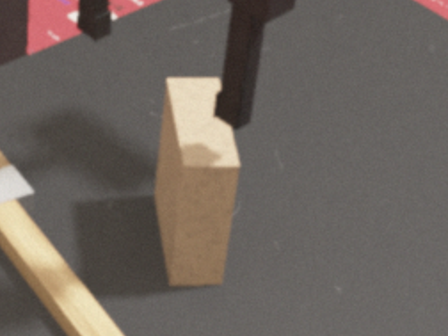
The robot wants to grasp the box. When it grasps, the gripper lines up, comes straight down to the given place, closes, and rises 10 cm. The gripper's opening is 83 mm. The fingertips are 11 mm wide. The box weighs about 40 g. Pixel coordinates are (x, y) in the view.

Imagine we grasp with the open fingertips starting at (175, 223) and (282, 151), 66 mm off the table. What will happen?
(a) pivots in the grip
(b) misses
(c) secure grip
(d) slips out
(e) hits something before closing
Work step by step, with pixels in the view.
Way in: clear.
The fingers overlap it by 14 mm from their tips.
They meet a corner or a slope.
That's too steep for friction to hold.
Answer: d
